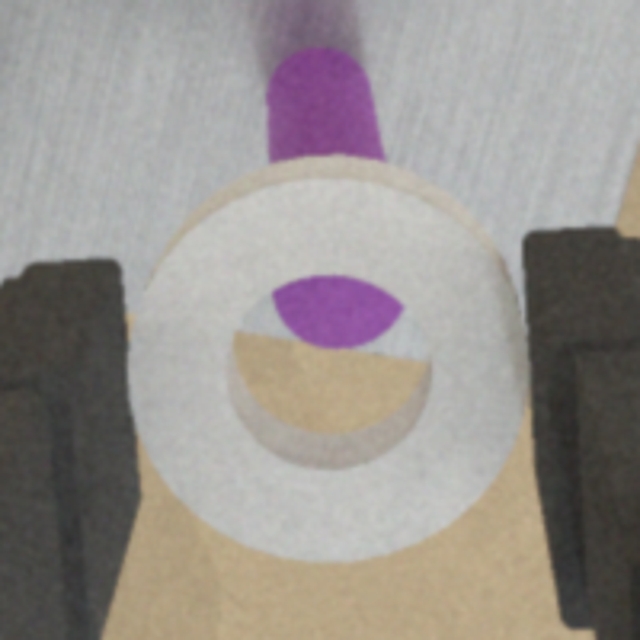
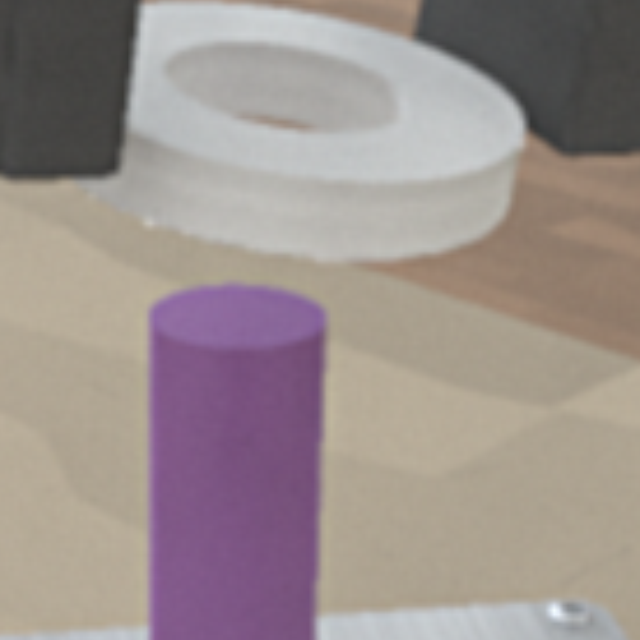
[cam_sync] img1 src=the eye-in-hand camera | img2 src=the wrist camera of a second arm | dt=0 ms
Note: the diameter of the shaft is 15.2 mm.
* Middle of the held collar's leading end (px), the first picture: (331, 340)
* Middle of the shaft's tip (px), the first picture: (341, 287)
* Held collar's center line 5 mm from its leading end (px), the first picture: (329, 365)
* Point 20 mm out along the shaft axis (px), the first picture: (354, 400)
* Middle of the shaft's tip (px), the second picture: (237, 315)
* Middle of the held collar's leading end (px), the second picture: (274, 161)
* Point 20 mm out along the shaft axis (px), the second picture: (241, 82)
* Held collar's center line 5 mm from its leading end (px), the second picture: (283, 103)
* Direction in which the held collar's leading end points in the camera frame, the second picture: [-0.15, 0.84, 0.52]
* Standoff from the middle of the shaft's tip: 0.014 m
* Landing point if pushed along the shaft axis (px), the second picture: (270, 323)
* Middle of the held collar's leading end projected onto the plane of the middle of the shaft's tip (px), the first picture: (324, 266)

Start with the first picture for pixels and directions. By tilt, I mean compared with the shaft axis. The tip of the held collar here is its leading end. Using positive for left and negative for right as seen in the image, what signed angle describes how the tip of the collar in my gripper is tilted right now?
-5°

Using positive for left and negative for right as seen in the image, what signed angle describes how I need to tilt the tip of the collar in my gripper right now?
5°

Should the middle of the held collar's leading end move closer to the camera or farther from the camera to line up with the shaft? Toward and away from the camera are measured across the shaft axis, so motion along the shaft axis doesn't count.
Farther

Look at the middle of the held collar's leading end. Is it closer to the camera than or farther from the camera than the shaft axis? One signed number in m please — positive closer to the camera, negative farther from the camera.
0.003

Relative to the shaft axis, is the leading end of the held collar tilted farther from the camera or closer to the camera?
Farther

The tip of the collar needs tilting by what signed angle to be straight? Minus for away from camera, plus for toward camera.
+7°

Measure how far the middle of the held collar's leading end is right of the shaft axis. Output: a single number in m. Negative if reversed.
-0.002
